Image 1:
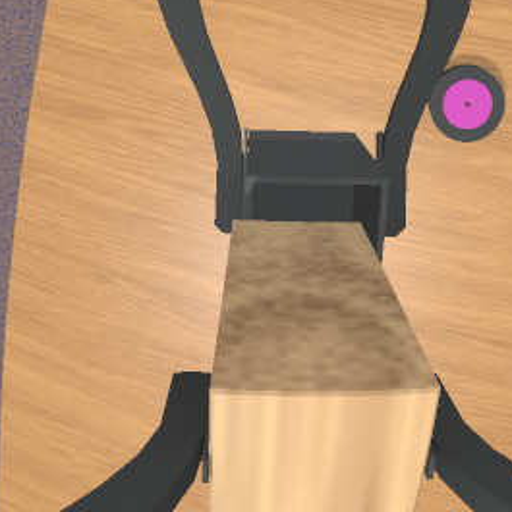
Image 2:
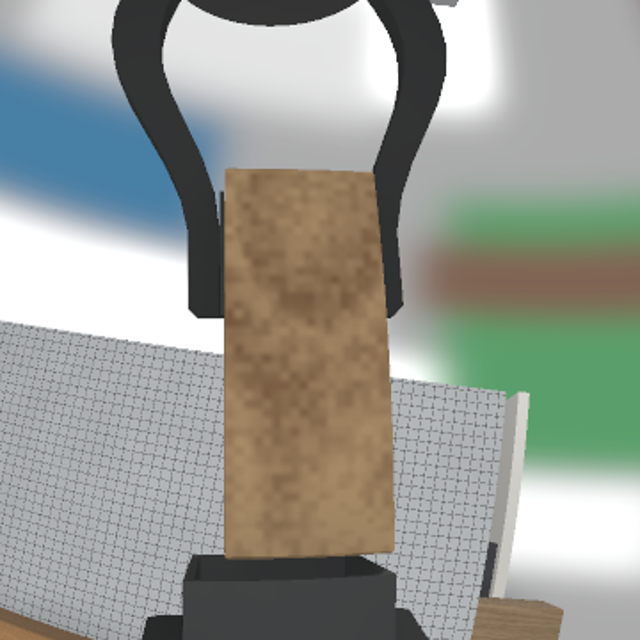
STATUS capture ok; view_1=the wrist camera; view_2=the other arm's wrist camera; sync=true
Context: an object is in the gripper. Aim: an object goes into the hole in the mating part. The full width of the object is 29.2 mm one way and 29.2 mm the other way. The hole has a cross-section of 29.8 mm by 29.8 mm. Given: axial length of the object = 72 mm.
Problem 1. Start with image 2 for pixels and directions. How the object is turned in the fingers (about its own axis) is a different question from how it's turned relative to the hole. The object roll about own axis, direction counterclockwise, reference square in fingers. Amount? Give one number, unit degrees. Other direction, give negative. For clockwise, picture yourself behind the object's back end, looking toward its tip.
0

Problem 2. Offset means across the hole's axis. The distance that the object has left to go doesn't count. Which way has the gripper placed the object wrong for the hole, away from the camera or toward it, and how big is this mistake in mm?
Away from the camera, 8 mm.

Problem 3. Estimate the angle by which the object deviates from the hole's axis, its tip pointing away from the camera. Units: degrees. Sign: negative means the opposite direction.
1

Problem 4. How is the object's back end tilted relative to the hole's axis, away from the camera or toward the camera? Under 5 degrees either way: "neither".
neither

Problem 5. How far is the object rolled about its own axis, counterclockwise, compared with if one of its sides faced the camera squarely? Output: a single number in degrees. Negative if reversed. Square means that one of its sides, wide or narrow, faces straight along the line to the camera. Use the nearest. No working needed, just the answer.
8

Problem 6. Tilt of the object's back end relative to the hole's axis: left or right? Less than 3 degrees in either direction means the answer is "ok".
ok

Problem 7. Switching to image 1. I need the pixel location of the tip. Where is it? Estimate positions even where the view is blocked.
(293, 279)

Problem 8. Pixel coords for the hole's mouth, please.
(314, 244)

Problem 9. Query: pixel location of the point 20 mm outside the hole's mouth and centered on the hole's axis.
(322, 279)

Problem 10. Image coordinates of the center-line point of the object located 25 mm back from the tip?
(299, 327)

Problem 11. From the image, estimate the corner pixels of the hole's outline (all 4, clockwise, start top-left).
(252, 182), (382, 185), (371, 301), (248, 299)

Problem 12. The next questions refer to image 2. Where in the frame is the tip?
(300, 546)

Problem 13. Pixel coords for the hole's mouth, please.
(280, 564)

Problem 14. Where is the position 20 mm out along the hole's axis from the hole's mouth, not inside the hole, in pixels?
(280, 455)

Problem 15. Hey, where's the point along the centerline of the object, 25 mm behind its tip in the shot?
(299, 419)

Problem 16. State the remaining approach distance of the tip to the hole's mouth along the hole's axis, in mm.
2 mm

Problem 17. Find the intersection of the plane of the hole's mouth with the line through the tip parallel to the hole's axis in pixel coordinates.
(300, 558)

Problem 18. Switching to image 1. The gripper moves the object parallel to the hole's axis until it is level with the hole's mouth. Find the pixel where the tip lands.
(293, 275)

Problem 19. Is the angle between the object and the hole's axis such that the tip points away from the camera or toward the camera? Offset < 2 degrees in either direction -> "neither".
neither
